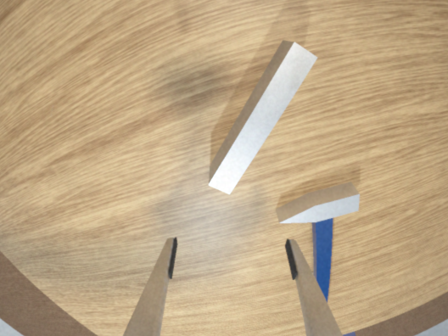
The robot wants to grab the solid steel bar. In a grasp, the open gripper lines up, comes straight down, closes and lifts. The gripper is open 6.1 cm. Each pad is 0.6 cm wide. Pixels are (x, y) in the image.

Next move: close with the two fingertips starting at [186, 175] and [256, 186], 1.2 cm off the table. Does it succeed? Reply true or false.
false
